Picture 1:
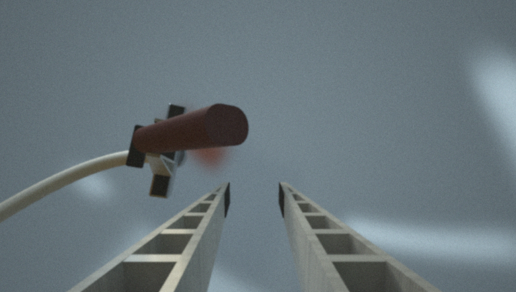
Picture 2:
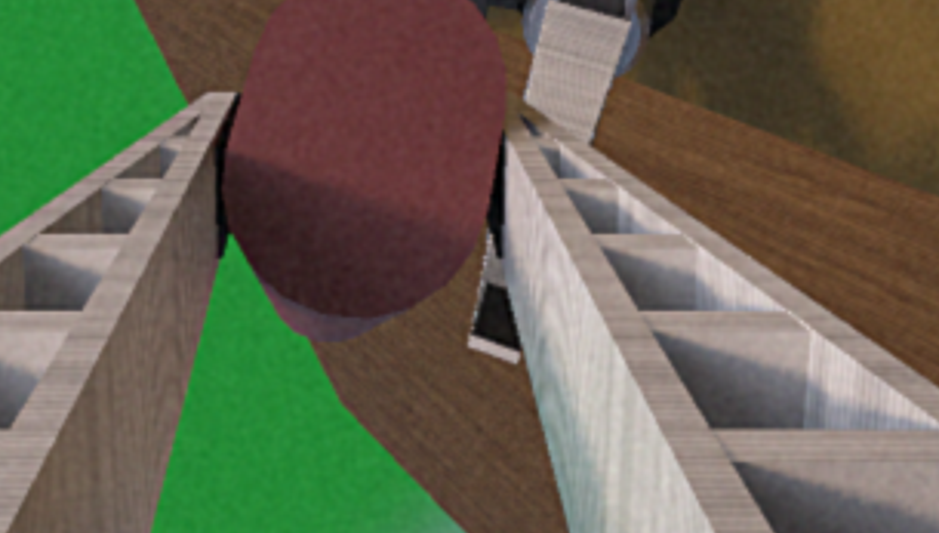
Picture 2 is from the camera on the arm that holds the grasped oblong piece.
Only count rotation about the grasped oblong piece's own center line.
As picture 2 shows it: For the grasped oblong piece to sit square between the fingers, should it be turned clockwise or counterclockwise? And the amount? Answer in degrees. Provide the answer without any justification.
Counterclockwise, 13.2 deg

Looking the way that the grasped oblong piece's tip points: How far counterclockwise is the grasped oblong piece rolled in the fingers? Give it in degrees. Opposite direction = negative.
-13.2

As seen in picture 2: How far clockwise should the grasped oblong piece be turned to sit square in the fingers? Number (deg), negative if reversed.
-13.2
